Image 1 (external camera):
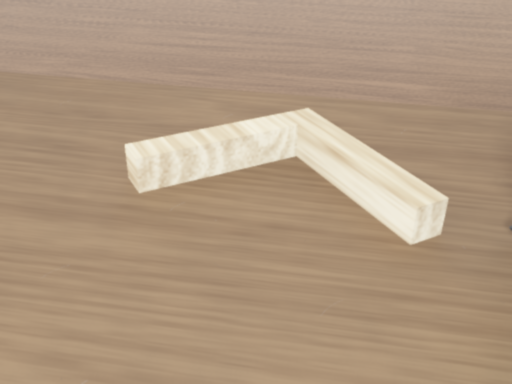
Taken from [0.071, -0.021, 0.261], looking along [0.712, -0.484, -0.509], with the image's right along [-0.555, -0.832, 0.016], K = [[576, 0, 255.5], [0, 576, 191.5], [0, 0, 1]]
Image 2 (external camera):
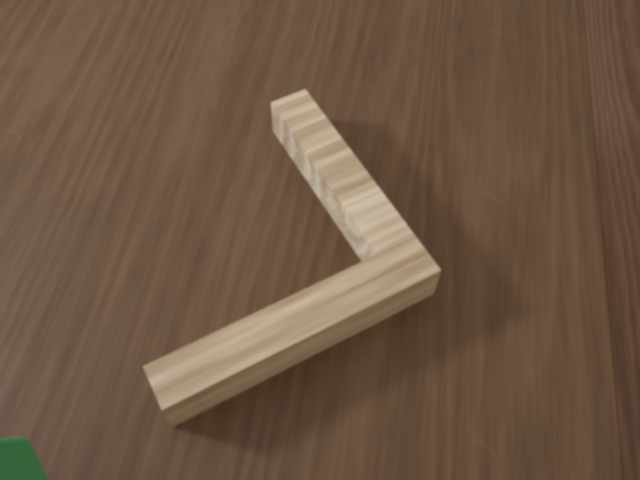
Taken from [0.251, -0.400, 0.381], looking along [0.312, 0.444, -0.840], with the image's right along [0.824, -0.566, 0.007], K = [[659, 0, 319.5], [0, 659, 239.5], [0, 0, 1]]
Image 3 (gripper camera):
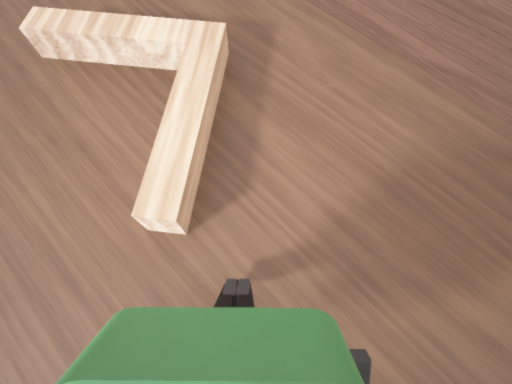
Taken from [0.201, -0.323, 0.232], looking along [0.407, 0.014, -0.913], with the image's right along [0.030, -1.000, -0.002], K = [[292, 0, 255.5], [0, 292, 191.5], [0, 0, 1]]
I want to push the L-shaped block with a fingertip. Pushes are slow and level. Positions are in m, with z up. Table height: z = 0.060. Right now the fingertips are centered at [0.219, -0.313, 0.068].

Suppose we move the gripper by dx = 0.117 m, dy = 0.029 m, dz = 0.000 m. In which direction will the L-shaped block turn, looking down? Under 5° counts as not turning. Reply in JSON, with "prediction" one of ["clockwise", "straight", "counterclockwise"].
{"prediction": "straight"}
